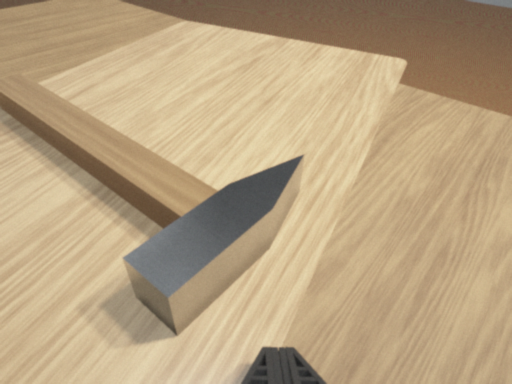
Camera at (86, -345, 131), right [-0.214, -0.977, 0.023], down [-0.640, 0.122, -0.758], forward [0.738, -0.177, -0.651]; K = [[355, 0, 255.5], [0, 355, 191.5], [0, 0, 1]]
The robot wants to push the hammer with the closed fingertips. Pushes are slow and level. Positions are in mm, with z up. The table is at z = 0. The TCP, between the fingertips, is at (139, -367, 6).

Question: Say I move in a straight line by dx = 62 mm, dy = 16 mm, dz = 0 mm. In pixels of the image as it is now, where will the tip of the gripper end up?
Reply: (210, 235)

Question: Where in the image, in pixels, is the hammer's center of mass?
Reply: (202, 221)

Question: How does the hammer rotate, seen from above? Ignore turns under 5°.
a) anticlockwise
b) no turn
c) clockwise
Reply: b
